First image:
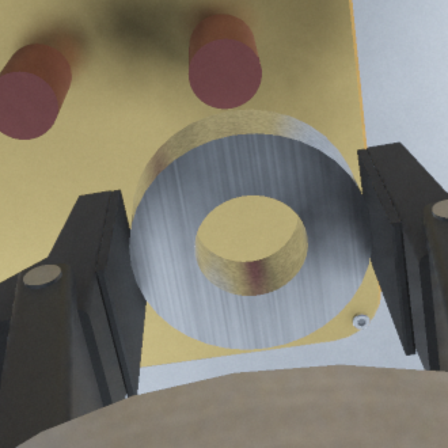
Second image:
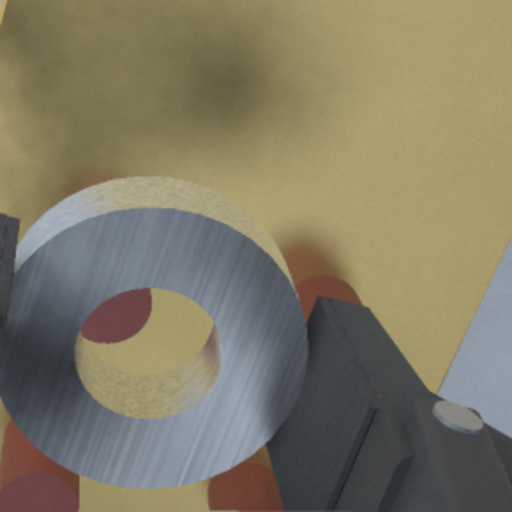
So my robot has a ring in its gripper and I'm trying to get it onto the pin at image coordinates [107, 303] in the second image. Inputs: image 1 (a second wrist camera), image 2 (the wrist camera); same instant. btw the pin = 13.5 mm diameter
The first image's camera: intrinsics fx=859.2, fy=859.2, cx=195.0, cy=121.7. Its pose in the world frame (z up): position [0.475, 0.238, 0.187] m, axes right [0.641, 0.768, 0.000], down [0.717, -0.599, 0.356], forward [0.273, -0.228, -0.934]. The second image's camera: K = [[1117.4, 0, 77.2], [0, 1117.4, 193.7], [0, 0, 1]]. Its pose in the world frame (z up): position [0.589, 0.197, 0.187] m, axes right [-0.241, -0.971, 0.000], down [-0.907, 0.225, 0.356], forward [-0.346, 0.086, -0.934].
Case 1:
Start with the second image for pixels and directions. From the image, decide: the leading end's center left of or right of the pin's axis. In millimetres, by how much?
Right, 5.0 mm

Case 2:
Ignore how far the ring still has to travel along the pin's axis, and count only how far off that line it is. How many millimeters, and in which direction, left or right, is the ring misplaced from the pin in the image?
5.0 mm, right

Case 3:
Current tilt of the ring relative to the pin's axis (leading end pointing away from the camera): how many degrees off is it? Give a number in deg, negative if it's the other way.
1

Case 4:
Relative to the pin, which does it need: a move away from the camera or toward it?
away

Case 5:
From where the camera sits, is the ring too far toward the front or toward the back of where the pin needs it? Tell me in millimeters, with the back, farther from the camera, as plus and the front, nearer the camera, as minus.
-13.0 mm

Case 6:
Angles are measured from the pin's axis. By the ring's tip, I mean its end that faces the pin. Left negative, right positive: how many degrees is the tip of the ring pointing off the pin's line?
2°

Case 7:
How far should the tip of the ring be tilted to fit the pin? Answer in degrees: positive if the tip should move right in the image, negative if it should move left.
-2°

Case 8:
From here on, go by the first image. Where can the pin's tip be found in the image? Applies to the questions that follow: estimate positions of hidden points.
(225, 74)

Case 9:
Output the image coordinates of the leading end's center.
(245, 215)

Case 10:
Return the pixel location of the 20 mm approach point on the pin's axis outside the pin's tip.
(229, 112)

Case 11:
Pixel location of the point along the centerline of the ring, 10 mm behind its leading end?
(251, 246)

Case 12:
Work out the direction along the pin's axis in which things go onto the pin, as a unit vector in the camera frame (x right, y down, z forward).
[0.00, -0.36, 0.93]

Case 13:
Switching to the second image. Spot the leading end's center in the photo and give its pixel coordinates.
(145, 314)

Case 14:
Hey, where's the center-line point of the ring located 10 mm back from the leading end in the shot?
(148, 354)

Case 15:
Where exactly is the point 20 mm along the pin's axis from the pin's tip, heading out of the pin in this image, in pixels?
(110, 371)

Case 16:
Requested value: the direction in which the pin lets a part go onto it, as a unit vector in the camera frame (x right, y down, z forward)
[0.00, -0.36, 0.93]

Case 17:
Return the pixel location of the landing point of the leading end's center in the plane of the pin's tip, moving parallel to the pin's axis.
(134, 221)

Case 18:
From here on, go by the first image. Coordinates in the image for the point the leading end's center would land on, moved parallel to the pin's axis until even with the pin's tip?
(237, 143)

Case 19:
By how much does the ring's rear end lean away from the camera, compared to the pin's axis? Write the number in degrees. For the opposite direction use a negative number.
0

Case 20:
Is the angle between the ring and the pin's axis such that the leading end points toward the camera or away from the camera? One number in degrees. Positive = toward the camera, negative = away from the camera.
0

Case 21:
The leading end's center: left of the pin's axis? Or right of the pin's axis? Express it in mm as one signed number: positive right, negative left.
0.7
